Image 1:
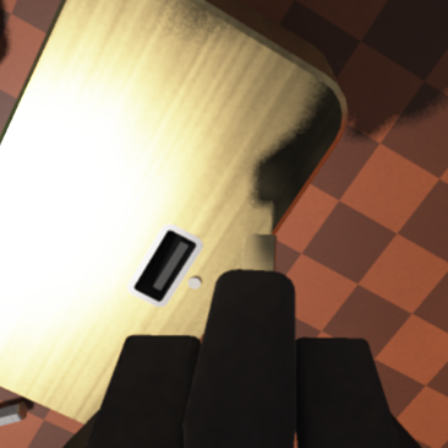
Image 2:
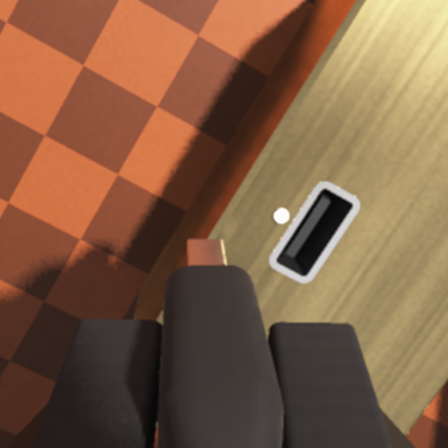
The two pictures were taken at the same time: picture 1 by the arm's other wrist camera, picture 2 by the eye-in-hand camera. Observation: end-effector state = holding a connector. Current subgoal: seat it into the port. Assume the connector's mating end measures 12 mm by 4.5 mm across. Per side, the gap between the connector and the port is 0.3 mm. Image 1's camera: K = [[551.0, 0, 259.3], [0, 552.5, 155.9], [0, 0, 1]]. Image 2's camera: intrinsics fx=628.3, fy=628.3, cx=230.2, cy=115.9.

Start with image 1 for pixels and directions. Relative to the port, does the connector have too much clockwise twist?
No.
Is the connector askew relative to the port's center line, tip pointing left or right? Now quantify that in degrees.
right, 2 degrees
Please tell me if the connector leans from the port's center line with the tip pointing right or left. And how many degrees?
right, 2 degrees
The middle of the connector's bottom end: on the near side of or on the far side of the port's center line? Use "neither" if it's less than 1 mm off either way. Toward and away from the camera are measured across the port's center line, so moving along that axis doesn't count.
near side
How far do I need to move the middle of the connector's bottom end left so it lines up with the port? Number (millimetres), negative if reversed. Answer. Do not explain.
+14.1
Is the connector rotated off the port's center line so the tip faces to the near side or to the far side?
near side
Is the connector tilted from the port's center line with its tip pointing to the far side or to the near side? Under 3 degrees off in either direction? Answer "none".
none
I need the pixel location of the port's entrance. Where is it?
(164, 266)
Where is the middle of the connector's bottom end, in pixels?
(260, 270)
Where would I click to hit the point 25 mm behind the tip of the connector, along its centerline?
(245, 409)
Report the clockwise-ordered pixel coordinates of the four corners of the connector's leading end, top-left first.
(245, 232), (277, 234), (274, 305), (244, 304)
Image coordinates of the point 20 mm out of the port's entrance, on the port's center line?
(133, 353)
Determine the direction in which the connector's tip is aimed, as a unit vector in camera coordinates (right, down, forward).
[0.06, -0.37, 0.93]
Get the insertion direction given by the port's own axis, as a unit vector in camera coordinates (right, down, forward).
[0.03, -0.35, 0.94]
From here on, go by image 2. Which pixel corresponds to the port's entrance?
(314, 233)
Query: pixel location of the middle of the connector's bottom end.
(204, 282)
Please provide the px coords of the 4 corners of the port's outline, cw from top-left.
(323, 186), (354, 204), (305, 278), (274, 261)
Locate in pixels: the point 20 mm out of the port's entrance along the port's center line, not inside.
(346, 310)
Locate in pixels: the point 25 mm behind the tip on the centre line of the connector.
(215, 413)
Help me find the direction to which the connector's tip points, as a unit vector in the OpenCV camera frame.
[-0.08, -0.21, 0.98]
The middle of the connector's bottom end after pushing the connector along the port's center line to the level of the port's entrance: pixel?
(204, 259)
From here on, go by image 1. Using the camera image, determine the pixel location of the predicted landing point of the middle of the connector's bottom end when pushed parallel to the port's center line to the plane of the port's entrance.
(261, 247)
